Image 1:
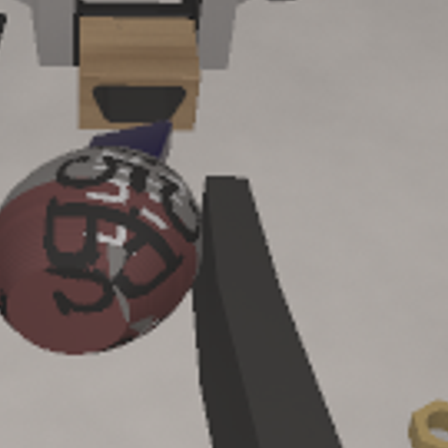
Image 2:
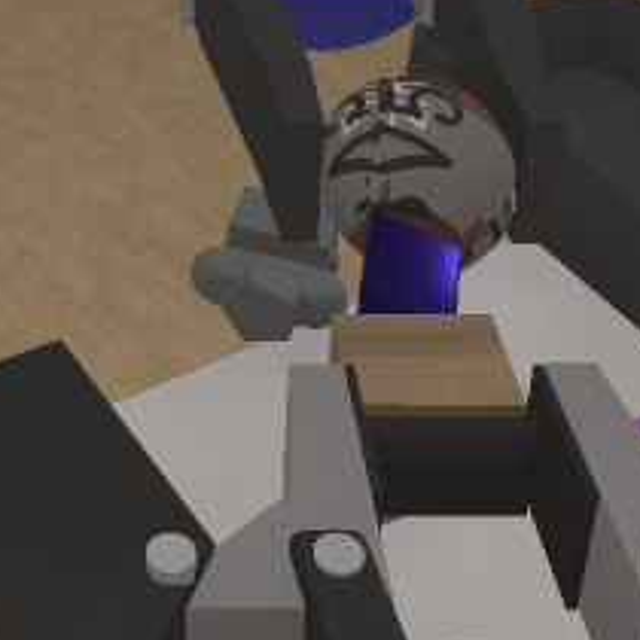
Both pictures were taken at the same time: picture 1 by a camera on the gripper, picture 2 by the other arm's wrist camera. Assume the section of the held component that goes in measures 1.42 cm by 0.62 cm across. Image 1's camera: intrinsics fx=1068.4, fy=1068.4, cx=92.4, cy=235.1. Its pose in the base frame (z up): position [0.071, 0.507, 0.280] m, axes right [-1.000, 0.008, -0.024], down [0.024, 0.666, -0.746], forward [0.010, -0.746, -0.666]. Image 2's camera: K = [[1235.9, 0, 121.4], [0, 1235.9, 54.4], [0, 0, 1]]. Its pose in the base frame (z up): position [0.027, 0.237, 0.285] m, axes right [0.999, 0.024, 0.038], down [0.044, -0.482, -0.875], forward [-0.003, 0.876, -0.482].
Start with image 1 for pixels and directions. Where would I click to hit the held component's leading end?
(137, 143)

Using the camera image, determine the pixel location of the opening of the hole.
(138, 104)

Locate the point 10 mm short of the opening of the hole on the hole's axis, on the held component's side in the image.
(141, 142)

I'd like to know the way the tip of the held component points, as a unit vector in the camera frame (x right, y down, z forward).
[0.23, -0.54, 0.81]

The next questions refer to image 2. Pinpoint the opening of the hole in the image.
(406, 349)

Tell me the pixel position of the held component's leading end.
(398, 325)

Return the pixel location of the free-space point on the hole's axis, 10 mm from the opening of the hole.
(393, 301)

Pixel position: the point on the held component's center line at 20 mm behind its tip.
(409, 223)

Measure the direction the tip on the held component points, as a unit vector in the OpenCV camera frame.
[-0.26, 0.58, -0.77]

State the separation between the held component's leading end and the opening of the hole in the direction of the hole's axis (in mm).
8

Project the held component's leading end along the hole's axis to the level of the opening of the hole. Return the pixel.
(408, 362)

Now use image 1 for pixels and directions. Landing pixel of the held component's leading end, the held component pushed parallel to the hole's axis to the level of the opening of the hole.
(135, 114)

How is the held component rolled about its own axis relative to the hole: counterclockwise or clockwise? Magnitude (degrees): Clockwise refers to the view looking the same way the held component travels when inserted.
23° counterclockwise

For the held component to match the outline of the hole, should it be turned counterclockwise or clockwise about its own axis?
clockwise

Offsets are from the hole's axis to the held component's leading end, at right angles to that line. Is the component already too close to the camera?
No

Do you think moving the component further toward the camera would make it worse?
No

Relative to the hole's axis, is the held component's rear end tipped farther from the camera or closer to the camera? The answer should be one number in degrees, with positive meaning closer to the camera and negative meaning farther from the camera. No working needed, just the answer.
+13

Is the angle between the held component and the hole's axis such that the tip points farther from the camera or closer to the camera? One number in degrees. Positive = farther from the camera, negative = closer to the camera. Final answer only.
+13

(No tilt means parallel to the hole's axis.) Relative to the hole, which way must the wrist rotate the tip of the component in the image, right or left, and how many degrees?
Left, 13 degrees

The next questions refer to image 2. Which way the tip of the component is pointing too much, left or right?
It points too much to the left.

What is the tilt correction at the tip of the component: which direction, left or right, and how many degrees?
Right, 17°
